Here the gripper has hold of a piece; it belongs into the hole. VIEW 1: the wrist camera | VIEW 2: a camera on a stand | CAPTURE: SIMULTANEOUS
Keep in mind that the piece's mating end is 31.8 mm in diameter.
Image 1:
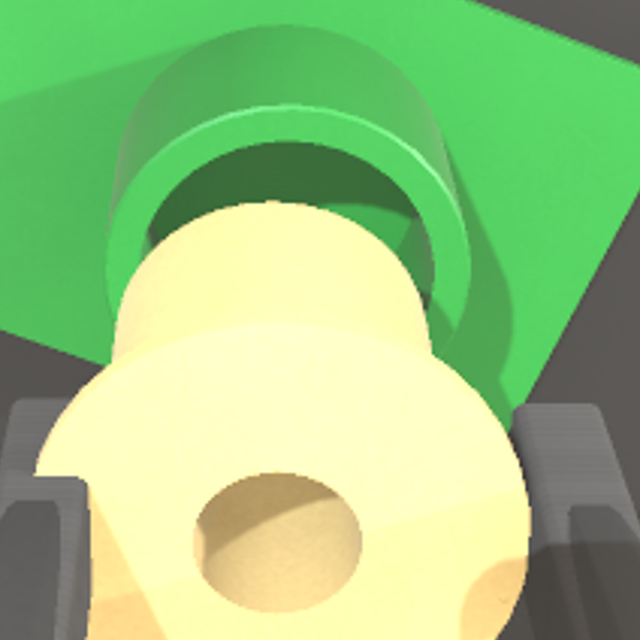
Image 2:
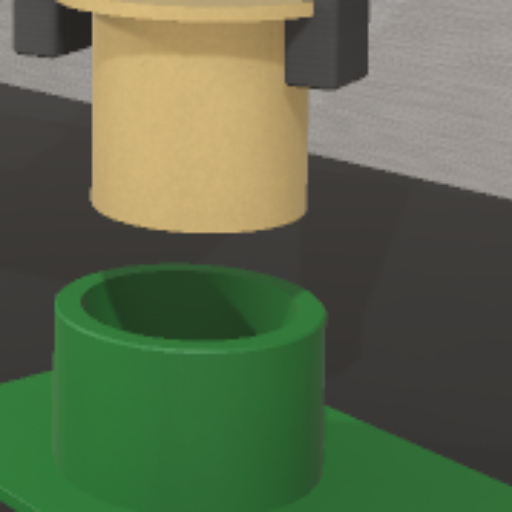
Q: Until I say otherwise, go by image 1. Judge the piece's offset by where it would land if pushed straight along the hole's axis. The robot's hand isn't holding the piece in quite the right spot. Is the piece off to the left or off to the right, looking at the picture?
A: It's off to the left.
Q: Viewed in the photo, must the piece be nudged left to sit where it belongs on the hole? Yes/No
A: No
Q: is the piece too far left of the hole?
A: yes
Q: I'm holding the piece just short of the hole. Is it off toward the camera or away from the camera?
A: It's off toward the camera.
